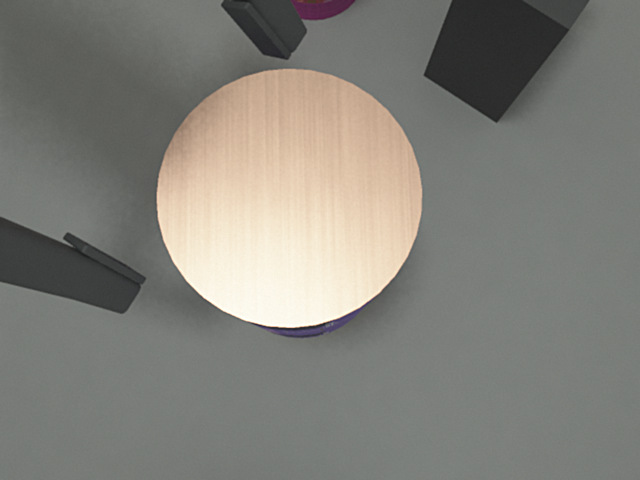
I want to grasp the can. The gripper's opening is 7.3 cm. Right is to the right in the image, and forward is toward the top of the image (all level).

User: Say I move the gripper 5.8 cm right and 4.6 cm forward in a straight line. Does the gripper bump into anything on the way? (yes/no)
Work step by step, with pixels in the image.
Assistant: Path of the gripper's tip: [208, 161] to [407, 13]
Height above the table: 10.1 cm to 10.1 cm
After 1.2 cm, a finger hits the can at [180, 251].
Answer: yes
